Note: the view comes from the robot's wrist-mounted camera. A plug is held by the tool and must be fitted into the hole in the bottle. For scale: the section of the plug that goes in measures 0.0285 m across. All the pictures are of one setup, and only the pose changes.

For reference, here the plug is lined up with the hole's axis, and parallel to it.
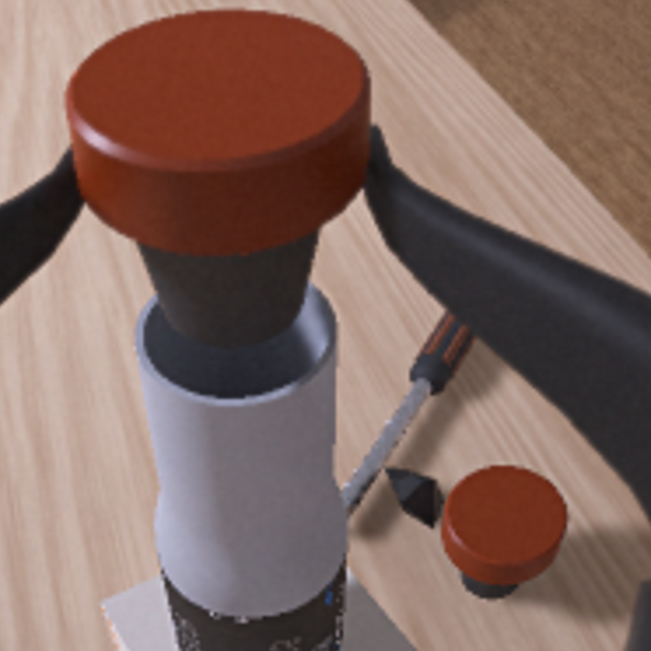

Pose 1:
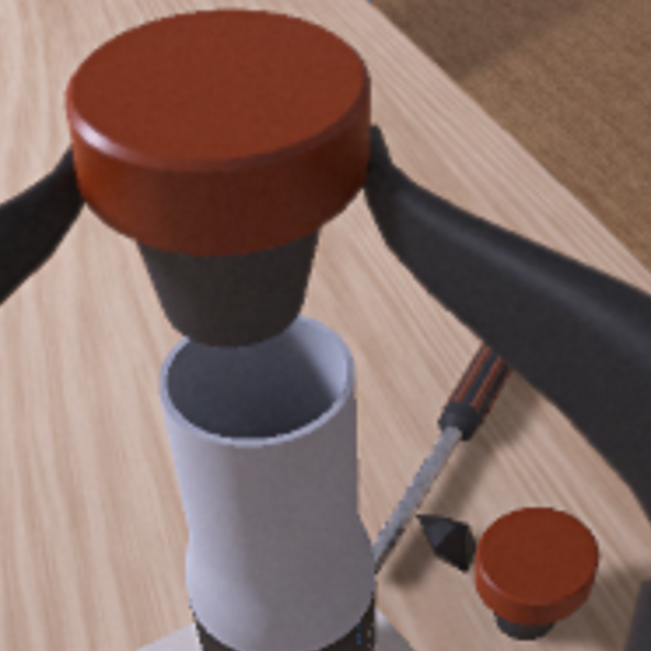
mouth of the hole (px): [256, 373]

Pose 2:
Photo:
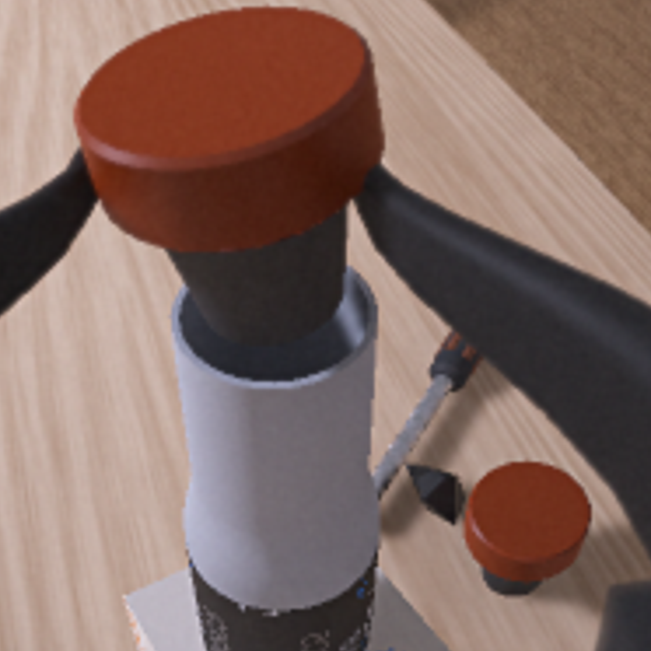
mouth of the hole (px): [274, 312]
